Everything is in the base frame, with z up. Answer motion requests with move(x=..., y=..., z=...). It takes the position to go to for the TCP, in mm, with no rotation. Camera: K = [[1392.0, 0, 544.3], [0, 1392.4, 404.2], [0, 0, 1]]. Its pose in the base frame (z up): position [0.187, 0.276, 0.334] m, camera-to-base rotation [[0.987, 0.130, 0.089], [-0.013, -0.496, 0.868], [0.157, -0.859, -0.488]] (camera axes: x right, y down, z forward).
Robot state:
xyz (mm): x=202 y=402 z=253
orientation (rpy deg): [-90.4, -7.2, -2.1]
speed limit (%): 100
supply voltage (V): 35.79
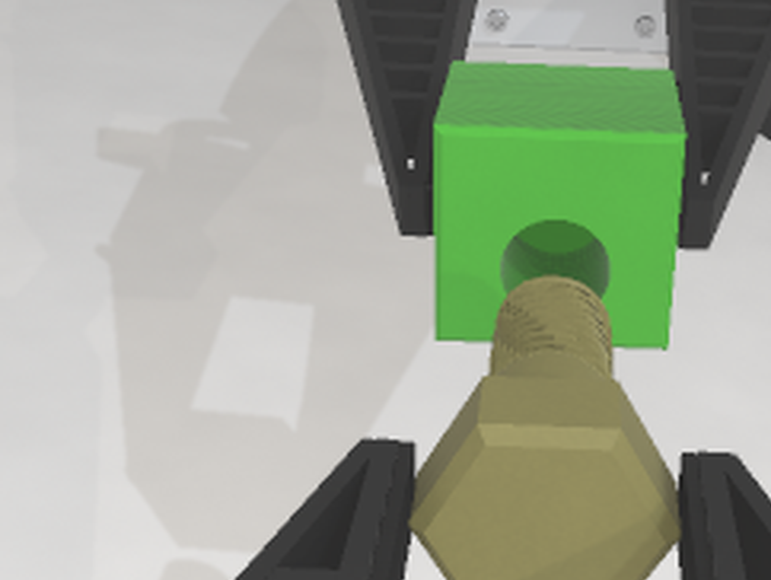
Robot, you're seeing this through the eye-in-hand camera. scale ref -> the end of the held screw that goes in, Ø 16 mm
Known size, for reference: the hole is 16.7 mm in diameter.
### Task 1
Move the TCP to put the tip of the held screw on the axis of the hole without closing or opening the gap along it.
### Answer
move(x=202, y=402, z=251)
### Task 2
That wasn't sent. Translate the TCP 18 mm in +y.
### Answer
move(x=202, y=420, z=253)
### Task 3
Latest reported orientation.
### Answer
[-90.4, -7.2, -2.1]
